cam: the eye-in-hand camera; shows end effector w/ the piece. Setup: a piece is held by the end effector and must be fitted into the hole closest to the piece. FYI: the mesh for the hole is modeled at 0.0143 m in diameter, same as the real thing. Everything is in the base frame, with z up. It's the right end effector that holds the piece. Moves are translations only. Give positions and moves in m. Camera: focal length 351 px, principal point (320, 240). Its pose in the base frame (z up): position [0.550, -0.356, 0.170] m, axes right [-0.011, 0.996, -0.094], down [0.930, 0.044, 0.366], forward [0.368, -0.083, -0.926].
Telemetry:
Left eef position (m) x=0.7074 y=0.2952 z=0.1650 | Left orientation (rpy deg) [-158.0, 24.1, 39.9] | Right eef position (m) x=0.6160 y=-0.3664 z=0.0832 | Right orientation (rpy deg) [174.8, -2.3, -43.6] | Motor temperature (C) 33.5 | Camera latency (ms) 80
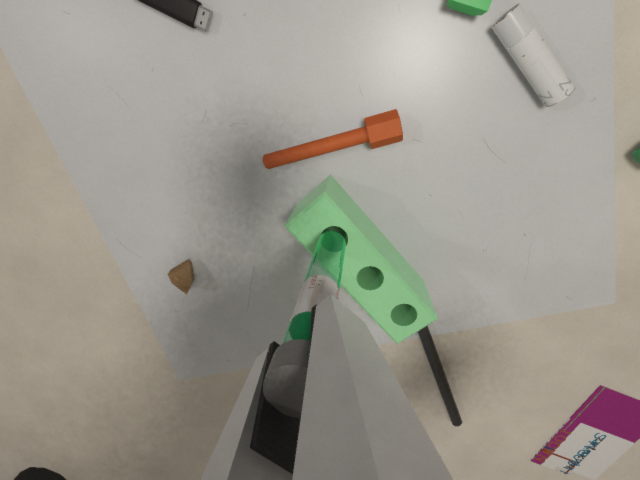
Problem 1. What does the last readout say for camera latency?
80 ms
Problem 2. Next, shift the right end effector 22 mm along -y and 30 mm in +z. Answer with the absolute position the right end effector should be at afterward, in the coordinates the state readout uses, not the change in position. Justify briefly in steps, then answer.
Now at x=0.6160 y=-0.3664 z=0.0832
Move by x=0.0000 y=-0.0220 z=0.0300
x: 0.6160 + 0.0000 = 0.6160
y: -0.3664 - 0.0220 = -0.3884
z: 0.0832 + 0.0300 = 0.1132
Answer: x=0.6160 y=-0.3884 z=0.1132
